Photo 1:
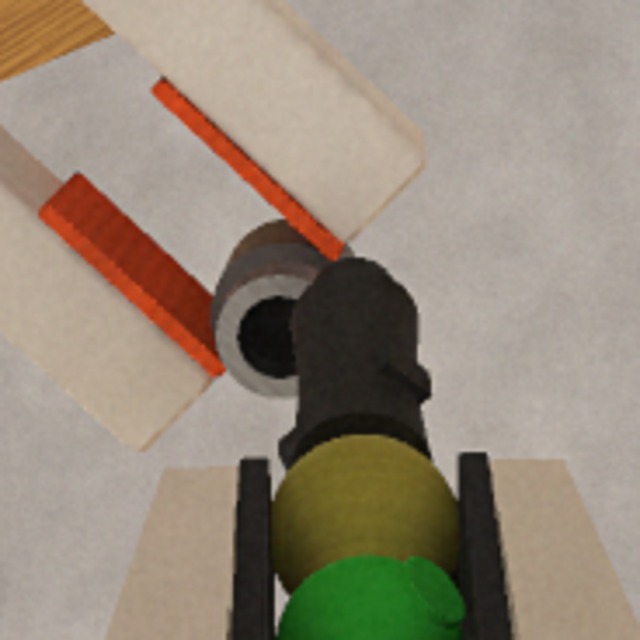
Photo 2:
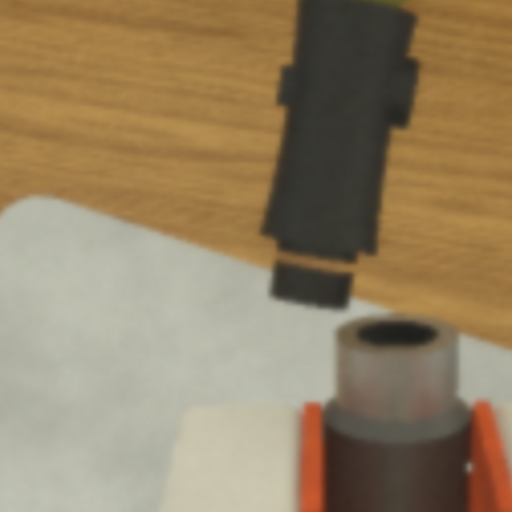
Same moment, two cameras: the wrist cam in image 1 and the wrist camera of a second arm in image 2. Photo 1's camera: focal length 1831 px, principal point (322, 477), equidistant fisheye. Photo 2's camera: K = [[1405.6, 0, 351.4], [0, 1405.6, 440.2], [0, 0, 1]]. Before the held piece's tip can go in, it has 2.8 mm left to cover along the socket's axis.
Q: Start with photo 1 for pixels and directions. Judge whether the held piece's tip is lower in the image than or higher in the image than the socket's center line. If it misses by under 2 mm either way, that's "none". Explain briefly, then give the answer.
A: Tip at (353, 292), socket at (279, 337)
Gap along the axis ≈ 2.8 mm
Pushed straight in, it lands at (354, 285)
Its miss has a component of 52.9 px toward the top of the picture
Scale that way ≈ 9.77 px/mm
Offset = 52.9 / 9.77 = 5.4 mm
Answer: higher
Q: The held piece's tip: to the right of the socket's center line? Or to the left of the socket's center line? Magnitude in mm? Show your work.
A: Tip at (353, 292), socket at (279, 337)
Gap along the axis ≈ 2.8 mm
Pushed straight in, it lands at (354, 285)
Its miss has a component of 74.8 px right
Scale that way ≈ 10.06 px/mm
Offset = 74.8 / 10.06 = 7.4 mm
Answer: right, 7.4 mm
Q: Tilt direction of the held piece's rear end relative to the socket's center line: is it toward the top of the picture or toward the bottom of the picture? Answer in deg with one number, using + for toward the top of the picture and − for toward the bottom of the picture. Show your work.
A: Tip at (353, 292)
50 mm back along its center line: (368, 631)
If it were straight, that would be at (333, 453)
The difference has a component of 189.2 px toward the bottom of the picture
At about 12.75 px/mm, that's 189.2 / 12.75 = 14.8 mm
Its rear end leans asin(14.8 / 50) = 17° that way, so its tip points toward the top of the picture
Answer: -17
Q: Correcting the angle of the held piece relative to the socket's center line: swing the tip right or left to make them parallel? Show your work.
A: Tip at (353, 292)
50 mm back along its center line: (368, 631)
If it were straight, that would be at (333, 453)
The difference has a component of 35.0 px right
At about 13.67 px/mm, that's 35.0 / 13.67 = 2.6 mm
Its rear end leans asin(2.6 / 50) = 3° that way, so its tip points left
Answer: right
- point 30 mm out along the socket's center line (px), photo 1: (255, 428)
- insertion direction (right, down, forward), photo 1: [0.05, -0.33, 0.94]
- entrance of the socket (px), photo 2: (397, 333)
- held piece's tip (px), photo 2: (308, 303)
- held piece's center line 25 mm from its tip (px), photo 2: (349, 55)
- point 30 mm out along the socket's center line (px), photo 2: (400, 31)
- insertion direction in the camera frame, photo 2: [0.00, 0.91, 0.41]
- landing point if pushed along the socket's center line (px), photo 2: (308, 329)
